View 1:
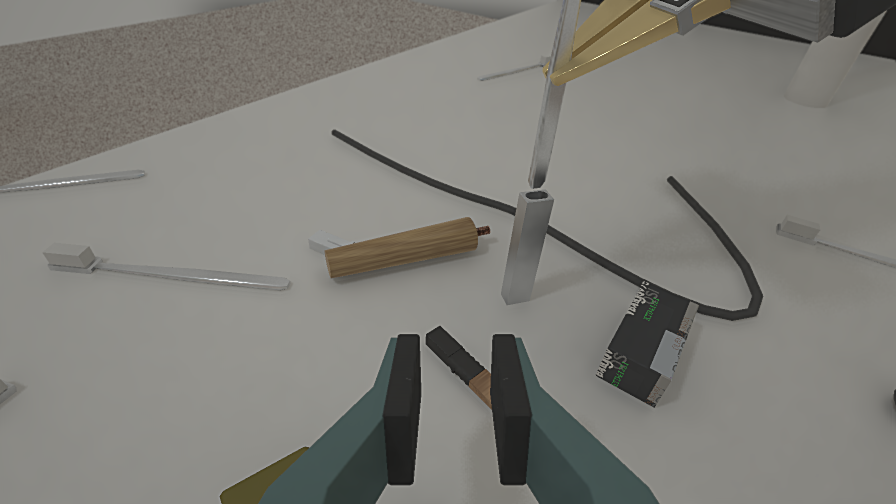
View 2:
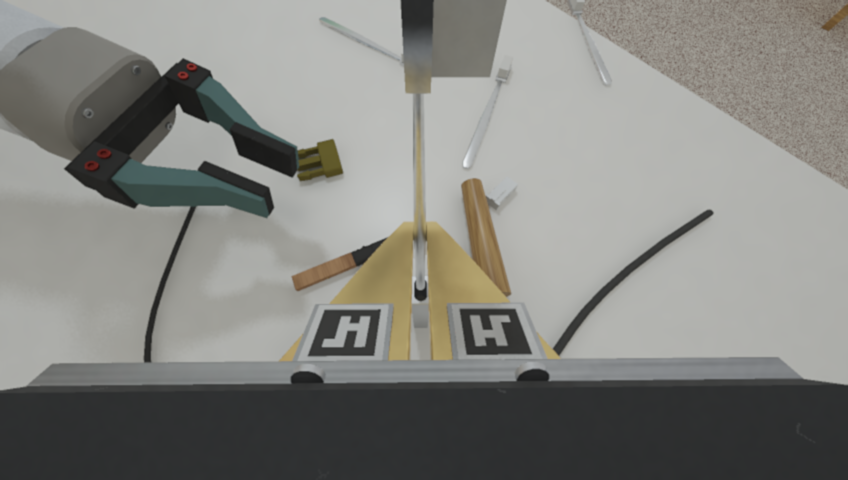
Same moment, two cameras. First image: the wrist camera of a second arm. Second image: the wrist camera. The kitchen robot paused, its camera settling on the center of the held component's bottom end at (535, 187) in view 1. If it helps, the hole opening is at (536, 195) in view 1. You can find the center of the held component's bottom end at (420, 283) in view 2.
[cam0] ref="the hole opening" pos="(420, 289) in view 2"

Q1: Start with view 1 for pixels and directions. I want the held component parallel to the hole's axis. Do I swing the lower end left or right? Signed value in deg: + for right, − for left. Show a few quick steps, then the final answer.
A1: Lower end at (535, 187)
50 mm back along its center line: (555, 85)
If it were straight, that would be at (556, 85)
The difference has a component of 1.2 px left
At about 2.4 px/mm, that's 1.2 / 2.4 = 0.5 mm
Its back end leans asin(0.5 / 50) = 1° that way, so its lower end points right
So: -1
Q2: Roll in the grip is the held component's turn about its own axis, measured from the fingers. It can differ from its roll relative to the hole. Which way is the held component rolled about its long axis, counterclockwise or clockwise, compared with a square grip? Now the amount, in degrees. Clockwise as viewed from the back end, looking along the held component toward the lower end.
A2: 0°
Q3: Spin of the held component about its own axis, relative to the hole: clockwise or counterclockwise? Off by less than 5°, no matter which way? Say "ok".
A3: ok
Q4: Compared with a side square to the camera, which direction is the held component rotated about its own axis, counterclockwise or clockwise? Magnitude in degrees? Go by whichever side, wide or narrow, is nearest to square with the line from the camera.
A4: Counterclockwise, 31°
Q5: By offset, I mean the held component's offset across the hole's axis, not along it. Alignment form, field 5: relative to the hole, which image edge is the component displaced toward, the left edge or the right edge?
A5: Left edge
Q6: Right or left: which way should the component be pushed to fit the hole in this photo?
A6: It should be pushed to the right.
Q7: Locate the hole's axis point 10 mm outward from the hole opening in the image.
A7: (540, 177)
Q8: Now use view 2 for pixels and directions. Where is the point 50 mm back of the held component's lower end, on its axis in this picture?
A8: (420, 240)
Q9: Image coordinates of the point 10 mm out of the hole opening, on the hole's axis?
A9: (420, 283)
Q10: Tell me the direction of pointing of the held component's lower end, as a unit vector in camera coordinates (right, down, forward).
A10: [-0.01, 0.42, 0.91]
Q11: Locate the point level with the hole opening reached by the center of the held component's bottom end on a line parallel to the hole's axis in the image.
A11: (420, 286)
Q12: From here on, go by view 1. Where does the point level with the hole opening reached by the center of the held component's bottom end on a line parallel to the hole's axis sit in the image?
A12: (533, 195)
